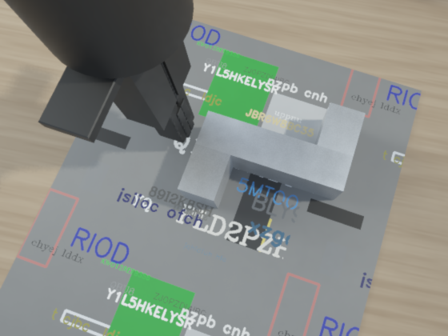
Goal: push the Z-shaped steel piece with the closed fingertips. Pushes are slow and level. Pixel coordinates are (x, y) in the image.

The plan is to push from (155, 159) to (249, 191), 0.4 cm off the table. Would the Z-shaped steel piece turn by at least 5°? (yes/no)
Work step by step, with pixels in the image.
In the image, it goes mostly right.
The center of mass is at (272, 156). Projected to the push's height, it's at (272, 161).
The push's line passes below the center of mass.
Pushing right, below the center of mass, turns it counterclockwise.
Answer: yes
